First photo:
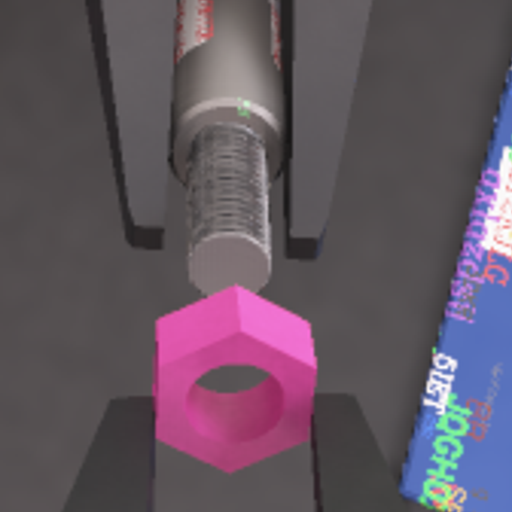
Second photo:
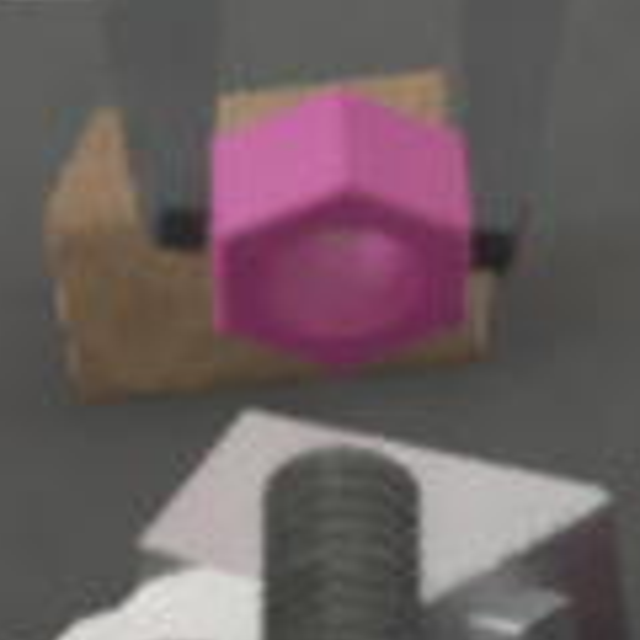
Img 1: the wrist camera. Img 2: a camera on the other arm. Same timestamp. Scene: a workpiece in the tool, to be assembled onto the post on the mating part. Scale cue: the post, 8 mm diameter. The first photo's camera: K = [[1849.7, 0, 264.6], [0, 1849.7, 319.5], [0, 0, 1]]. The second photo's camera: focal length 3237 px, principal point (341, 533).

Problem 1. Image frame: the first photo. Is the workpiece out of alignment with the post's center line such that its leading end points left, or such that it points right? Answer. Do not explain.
Left
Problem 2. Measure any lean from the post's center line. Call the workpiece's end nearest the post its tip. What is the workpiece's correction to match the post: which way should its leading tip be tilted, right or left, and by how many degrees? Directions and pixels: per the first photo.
Right, 3 degrees
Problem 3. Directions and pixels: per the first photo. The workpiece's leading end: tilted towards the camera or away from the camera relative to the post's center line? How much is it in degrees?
0°
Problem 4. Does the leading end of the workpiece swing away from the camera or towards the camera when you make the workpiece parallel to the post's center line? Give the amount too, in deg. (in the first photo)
0°
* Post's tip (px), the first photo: (229, 268)
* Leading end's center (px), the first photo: (229, 354)
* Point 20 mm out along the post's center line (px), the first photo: (231, 405)
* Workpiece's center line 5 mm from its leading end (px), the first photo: (233, 390)
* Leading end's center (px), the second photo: (342, 285)
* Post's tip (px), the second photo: (341, 489)
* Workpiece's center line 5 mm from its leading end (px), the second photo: (337, 211)
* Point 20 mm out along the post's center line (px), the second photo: (341, 187)
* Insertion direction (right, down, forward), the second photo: [0.00, 0.80, -0.60]
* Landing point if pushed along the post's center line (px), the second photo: (342, 488)
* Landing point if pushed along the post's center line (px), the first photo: (228, 268)
